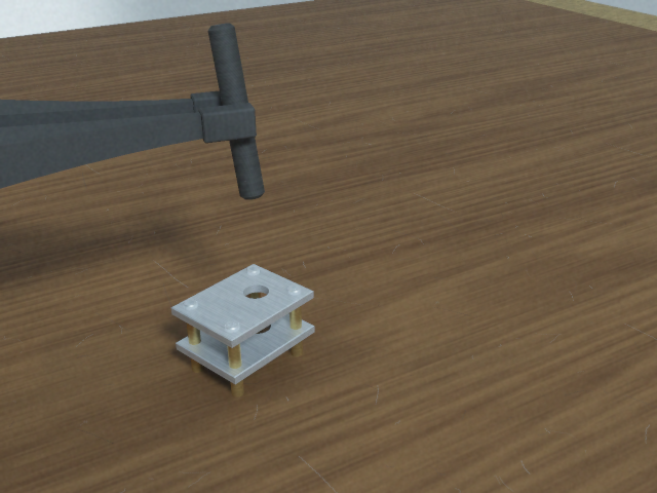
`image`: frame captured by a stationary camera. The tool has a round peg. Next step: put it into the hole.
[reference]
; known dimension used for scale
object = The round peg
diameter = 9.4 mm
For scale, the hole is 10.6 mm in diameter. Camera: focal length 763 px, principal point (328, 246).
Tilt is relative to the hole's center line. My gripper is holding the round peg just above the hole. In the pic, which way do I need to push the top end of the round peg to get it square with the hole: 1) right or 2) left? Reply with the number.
1

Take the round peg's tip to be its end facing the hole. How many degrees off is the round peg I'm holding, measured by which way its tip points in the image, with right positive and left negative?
7°

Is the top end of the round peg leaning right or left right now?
Left

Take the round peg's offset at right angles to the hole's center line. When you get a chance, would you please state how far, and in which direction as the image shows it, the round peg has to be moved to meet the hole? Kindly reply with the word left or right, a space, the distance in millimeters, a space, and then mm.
left 1 mm

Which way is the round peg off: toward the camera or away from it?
Toward the camera, 7 mm.

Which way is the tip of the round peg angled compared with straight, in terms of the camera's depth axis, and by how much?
Toward the camera, 10°

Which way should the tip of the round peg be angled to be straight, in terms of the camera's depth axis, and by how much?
Away from the camera, 10°
